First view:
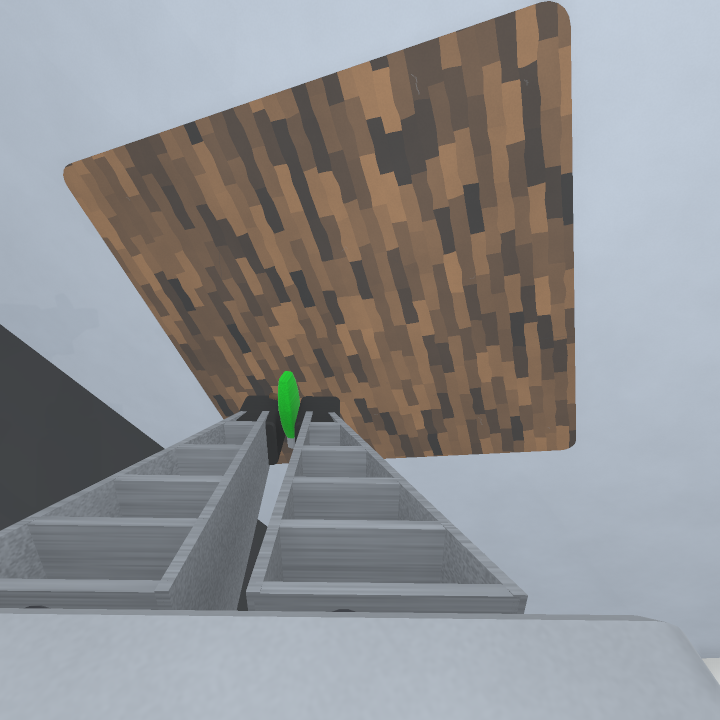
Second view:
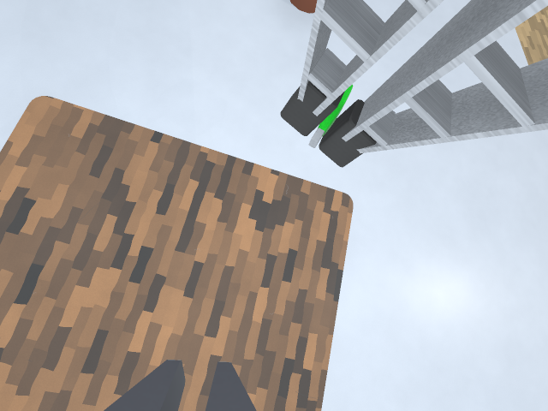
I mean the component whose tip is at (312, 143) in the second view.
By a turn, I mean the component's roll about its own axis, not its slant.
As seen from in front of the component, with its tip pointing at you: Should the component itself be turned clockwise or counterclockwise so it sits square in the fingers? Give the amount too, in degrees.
18.1 degrees clockwise
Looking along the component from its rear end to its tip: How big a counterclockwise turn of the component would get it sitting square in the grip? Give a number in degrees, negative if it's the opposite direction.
+18.1
